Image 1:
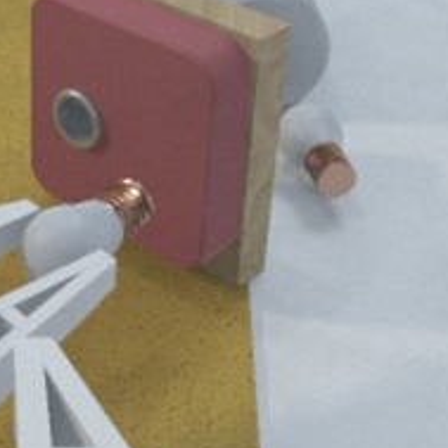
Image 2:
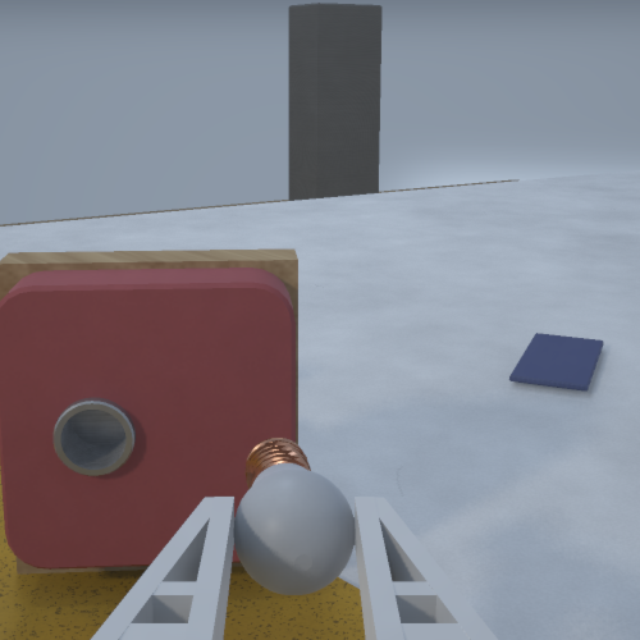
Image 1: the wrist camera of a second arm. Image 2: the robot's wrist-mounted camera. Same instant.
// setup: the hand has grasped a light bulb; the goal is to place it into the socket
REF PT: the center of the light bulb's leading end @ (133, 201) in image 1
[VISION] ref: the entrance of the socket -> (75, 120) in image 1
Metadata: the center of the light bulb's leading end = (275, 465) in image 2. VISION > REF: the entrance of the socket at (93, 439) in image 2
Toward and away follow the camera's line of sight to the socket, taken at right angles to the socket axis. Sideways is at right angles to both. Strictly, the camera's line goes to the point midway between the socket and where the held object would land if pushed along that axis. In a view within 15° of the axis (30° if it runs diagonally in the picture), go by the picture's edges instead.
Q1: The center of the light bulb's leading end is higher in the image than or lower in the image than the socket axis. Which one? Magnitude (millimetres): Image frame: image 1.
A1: Lower, 24.2 mm
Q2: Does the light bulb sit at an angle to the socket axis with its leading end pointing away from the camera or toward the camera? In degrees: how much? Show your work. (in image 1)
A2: If it were straight, the light bulb would be seen about 51° from end-on
It's seen about 48° from end-on
Its back end leans 51 - 48 = 3° toward the camera, so its leading end points away from the camera
So: Away, 3°
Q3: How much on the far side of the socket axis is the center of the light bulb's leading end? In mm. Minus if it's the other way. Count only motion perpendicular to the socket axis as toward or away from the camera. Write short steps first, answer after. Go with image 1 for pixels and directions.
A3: Image 1: leading end at (133, 201), socket at (75, 120)
Image 2: leading end at (275, 465), socket at (93, 439)
Let g be the gap along the axis, d the offset away from image 1's camera, and s the offset downward in image 1
s ≈ 24.2 mm
In image 1 it looks -3.3 mm out along the axis: 0.78 g + 0.63 d - 0.03 s = -3.3
In image 2 it looks -5.7 mm out along the axis: 0.41 g + 0.83 d + 0.38 s = -5.7
Solving: g = 18.6 mm, d = -27.1 mm
So: -27.1
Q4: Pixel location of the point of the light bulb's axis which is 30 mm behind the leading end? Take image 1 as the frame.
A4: (50, 261)
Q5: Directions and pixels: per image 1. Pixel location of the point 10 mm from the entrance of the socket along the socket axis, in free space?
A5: (48, 134)
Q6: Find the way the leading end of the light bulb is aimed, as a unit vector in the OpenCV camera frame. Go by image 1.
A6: [0.68, -0.34, 0.65]
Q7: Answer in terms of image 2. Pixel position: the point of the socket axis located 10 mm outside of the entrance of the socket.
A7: (86, 460)
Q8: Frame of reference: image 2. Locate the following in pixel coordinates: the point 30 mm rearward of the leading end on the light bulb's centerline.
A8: (299, 547)
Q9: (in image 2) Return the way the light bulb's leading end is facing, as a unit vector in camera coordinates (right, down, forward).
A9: [-0.14, -0.21, 0.97]
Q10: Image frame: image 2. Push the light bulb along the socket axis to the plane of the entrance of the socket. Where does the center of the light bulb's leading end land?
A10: (271, 426)
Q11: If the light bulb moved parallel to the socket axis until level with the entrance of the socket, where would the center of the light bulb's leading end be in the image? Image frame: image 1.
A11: (184, 170)
